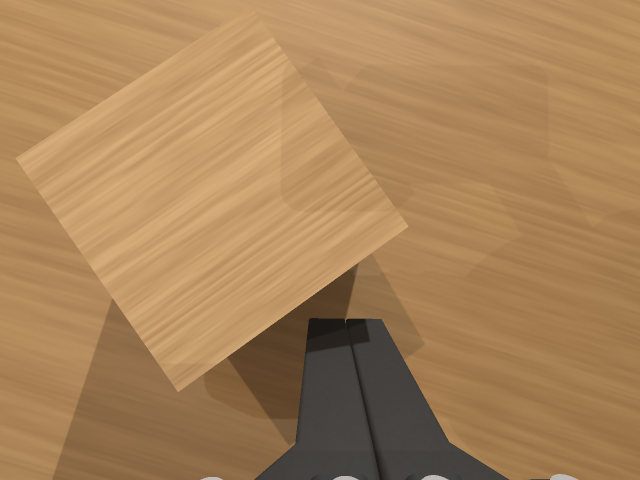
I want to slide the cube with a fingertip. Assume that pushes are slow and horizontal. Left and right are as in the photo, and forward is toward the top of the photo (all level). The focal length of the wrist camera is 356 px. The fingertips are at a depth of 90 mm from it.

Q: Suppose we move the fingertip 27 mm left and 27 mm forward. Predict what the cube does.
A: It slides, and turns clockwise by about 20° (seen from above).

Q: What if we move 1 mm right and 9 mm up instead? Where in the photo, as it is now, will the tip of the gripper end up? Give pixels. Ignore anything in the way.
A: (353, 372)

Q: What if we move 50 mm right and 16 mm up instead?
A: (587, 380)

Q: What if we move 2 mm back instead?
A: (343, 369)
